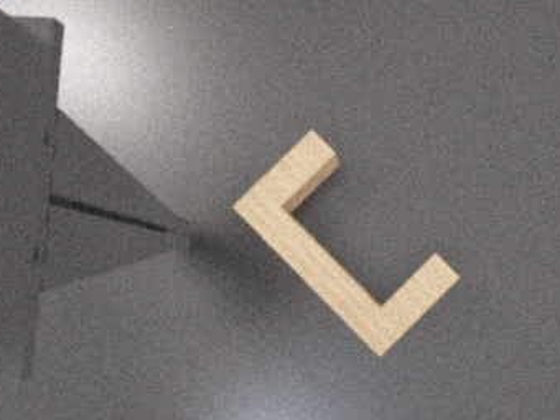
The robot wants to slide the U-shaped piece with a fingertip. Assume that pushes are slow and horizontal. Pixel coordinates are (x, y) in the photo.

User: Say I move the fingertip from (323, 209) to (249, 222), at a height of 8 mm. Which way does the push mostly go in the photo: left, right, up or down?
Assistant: left

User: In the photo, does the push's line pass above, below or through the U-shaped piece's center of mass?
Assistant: Above it

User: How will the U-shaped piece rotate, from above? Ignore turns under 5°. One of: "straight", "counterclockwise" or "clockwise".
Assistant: counterclockwise
